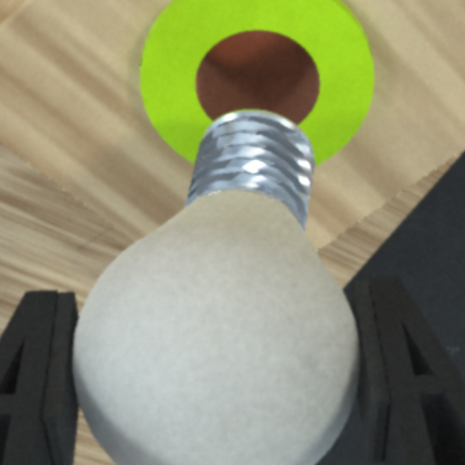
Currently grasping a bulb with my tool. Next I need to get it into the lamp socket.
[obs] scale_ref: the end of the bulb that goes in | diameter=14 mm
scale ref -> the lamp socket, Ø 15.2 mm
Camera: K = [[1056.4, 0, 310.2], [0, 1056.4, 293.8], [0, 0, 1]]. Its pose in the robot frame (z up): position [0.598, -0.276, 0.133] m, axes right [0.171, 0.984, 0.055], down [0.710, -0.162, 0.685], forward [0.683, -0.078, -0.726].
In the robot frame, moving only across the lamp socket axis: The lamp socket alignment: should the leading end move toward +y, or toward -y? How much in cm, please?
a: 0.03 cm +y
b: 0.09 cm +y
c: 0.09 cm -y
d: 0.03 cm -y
b
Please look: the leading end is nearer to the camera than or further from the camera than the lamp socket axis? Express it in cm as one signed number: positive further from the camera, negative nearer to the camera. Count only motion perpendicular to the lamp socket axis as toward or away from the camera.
0.36
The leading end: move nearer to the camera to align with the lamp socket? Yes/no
Yes
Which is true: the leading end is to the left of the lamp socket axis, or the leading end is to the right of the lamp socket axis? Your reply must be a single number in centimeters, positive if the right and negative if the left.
-0.03
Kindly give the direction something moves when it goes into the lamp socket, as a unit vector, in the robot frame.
[0.00, 0.00, -1.00]
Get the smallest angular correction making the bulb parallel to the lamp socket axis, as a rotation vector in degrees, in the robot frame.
[-10, -4, 0]
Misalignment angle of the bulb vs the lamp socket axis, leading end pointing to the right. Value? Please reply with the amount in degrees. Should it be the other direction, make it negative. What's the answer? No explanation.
9
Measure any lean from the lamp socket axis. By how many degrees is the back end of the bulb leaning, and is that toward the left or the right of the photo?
9°, toward the left.
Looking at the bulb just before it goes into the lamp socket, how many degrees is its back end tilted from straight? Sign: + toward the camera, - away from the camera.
-6°
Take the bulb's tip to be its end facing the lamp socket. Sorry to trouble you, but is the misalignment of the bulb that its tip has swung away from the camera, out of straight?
No
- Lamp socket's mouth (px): [257, 86]
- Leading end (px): [257, 152]
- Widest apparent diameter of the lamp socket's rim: 125 px
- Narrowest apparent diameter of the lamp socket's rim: 107 px
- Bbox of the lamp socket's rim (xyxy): [195, 30, 320, 137]
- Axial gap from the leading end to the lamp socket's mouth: 0.86 cm
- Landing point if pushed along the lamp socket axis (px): [256, 111]
